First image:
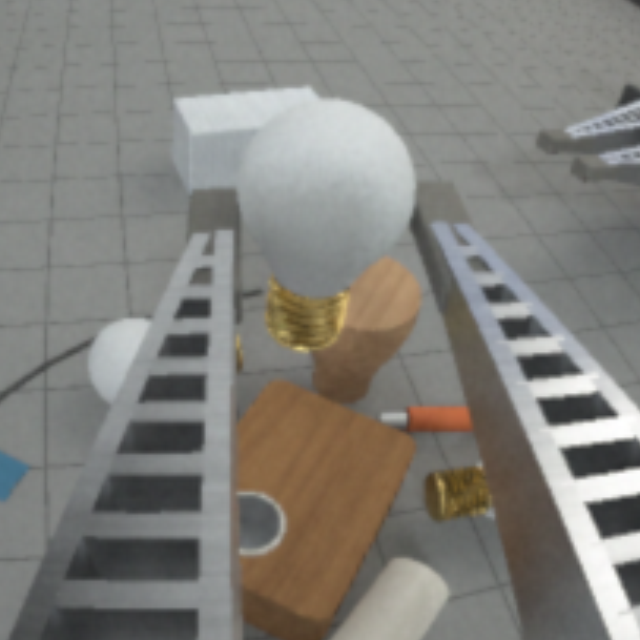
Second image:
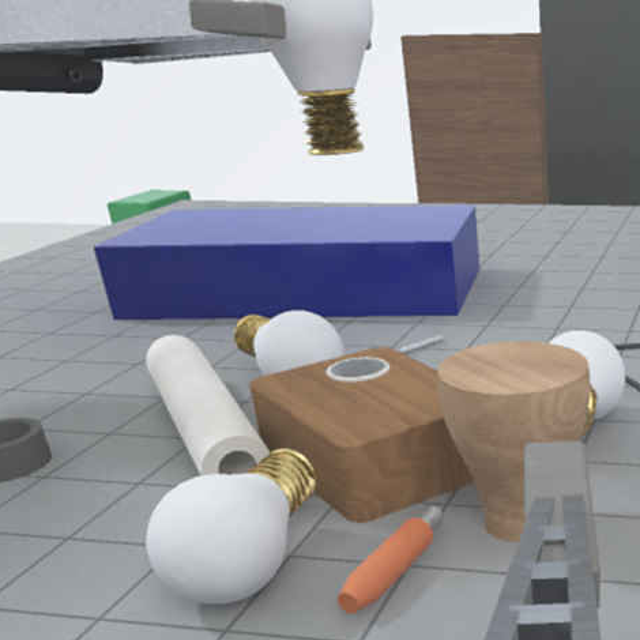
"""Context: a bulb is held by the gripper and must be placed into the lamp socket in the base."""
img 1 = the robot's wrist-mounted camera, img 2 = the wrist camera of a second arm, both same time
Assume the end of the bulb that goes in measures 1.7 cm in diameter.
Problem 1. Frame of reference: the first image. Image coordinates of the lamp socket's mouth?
x=248, y=521

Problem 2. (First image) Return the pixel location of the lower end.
x=302, y=325

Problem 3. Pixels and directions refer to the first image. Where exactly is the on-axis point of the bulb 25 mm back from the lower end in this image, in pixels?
x=317, y=237

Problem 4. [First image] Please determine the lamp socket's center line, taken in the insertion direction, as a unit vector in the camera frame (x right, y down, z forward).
[-0.11, 0.79, 0.60]

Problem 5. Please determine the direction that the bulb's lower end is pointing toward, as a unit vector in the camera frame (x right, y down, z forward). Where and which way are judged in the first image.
[-0.11, 0.77, 0.63]

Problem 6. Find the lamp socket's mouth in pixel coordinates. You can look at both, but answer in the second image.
x=357, y=367

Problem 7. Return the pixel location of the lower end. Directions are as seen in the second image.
x=336, y=152

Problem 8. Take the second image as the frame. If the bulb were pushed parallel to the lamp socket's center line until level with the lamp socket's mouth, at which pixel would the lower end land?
x=369, y=378

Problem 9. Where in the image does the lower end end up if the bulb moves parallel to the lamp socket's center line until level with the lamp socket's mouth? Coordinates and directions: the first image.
x=274, y=494

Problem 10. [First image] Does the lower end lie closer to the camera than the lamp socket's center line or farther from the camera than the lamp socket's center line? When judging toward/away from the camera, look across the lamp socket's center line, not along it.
Farther

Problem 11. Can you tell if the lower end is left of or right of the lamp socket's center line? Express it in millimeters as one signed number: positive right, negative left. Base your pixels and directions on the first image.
+6.1

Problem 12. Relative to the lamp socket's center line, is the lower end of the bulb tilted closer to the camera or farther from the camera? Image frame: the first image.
Farther
